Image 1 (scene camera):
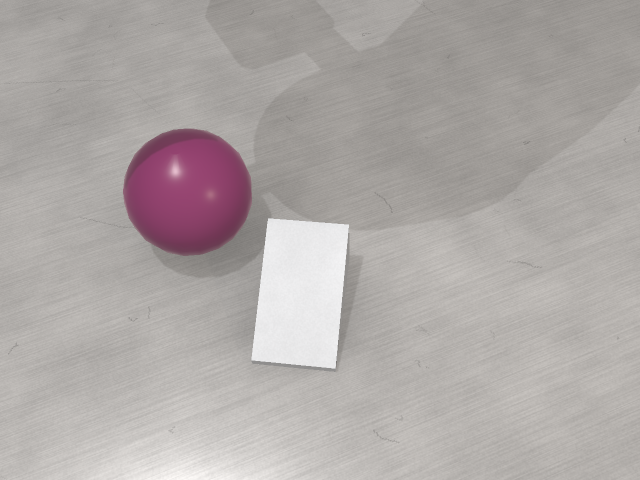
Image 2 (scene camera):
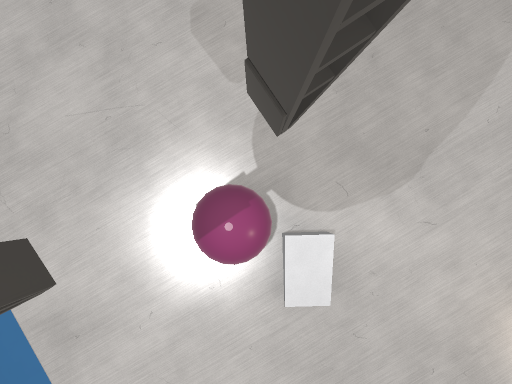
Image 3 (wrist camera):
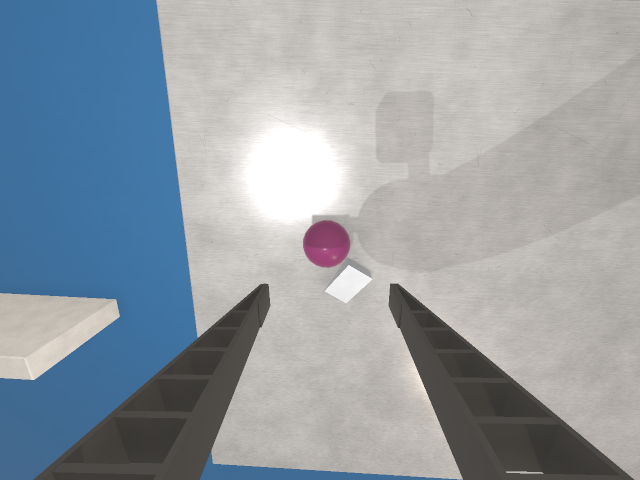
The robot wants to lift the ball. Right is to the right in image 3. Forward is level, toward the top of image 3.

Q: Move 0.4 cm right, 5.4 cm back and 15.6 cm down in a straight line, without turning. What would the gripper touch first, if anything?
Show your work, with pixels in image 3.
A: Path of the gripper's tip: (328, 294) to (331, 269)
Height above the table: 16.9 cm to 1.3 cm
After 15.3 cm, a finger hits the wedge at (359, 271).
Answer: The wedge
